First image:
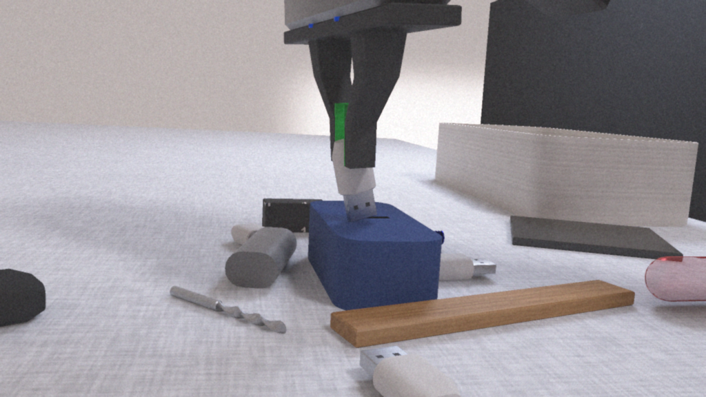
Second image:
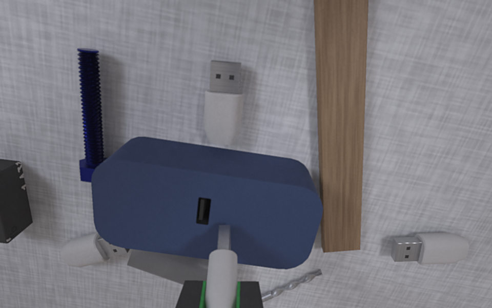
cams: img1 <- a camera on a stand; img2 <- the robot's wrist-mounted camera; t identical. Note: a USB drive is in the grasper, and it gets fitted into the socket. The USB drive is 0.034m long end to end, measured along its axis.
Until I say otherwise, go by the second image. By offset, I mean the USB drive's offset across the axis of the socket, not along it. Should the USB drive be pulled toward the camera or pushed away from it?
pulled

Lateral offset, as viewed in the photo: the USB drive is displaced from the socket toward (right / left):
Right

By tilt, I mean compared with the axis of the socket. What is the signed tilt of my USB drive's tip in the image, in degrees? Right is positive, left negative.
-5°

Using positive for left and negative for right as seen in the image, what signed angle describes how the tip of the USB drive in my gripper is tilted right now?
5°

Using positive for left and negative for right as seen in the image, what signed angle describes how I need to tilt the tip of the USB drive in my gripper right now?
-5°

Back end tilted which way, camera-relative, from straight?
Away from the camera.

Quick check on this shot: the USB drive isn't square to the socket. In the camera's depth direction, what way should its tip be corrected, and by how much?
Away from the camera, 14°

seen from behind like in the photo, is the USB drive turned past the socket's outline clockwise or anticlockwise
anticlockwise

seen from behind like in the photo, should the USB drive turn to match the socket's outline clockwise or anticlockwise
clockwise

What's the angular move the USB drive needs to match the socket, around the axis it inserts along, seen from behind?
8 degrees clockwise
